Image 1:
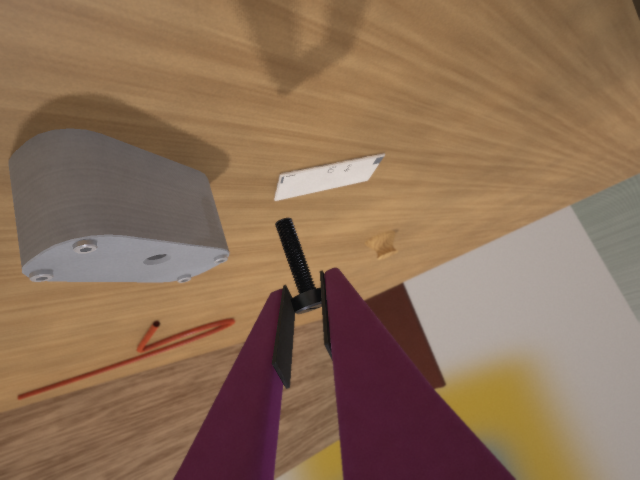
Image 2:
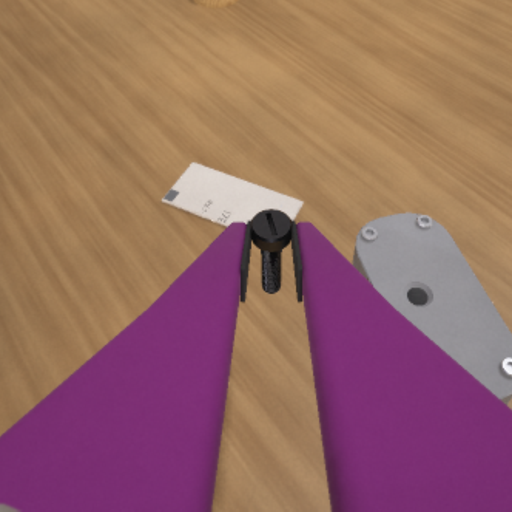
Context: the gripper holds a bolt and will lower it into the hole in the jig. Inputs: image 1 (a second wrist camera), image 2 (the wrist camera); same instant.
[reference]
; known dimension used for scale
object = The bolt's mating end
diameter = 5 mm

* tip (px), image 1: [283, 221]
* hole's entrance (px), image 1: [157, 259]
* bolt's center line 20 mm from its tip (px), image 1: [307, 291]
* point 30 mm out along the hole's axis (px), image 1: [182, 365]
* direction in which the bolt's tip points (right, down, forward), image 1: [-0.33, -0.90, 0.27]
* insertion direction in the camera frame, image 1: [-0.33, -0.90, 0.27]
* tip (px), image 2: [271, 285]
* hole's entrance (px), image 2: [418, 294]
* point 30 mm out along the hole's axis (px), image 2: [441, 219]
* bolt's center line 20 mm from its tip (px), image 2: [271, 236]
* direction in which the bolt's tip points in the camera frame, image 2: [0.00, 0.73, 0.68]
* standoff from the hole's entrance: 4 mm
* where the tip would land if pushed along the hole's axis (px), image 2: [271, 294]
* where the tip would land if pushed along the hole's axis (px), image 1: [278, 208]

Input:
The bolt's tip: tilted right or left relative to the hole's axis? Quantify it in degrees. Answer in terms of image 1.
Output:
0.0°

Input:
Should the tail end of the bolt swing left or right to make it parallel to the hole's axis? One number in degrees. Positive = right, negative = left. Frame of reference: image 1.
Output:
0.0

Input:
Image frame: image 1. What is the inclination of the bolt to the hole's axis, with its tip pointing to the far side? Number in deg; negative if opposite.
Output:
0.0

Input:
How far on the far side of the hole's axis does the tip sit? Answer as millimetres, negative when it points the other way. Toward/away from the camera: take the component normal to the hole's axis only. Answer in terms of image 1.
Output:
-14

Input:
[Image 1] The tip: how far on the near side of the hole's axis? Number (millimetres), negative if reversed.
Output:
+14

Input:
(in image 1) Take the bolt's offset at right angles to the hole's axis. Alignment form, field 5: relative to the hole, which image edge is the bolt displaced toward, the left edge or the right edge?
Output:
Right edge
